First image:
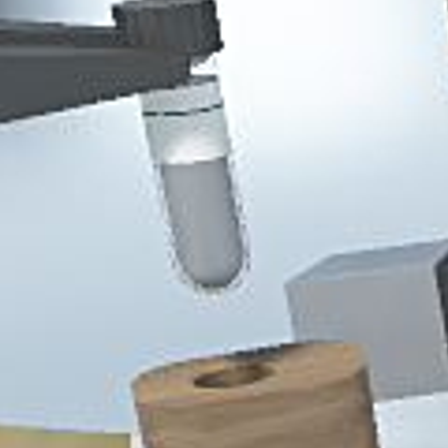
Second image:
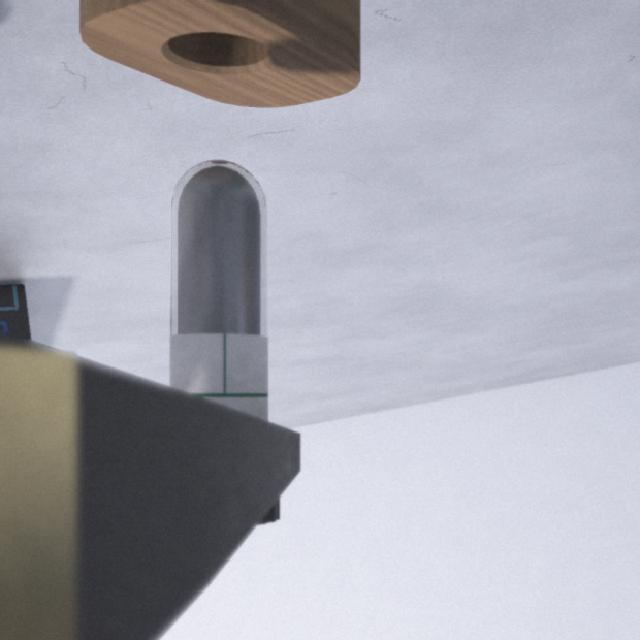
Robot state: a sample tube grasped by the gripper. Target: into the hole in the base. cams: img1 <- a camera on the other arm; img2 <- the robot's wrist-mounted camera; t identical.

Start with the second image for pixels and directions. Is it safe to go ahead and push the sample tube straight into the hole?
Yes. It's lined up and straight, so slide it straight in.
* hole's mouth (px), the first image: (233, 373)
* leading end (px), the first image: (217, 292)
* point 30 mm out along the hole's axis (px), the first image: (201, 200)
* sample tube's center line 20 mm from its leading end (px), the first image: (195, 174)
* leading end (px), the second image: (219, 161)
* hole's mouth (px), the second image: (219, 54)
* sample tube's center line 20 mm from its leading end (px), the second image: (219, 312)
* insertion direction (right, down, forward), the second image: [0.00, -1.00, 0.00]
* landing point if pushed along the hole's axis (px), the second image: (219, 54)
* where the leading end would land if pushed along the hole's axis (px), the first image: (233, 373)
